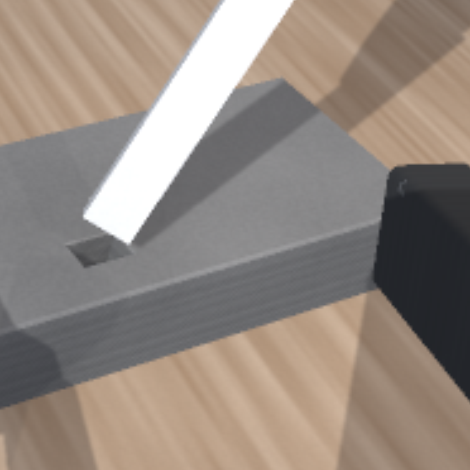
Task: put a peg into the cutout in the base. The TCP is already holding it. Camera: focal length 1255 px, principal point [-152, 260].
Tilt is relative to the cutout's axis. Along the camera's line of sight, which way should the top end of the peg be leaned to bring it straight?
Toward the camera

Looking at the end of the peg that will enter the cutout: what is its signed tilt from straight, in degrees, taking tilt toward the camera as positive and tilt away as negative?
28°

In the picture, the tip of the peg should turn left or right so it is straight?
right

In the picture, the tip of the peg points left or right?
left

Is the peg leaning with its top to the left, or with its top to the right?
Top to the right
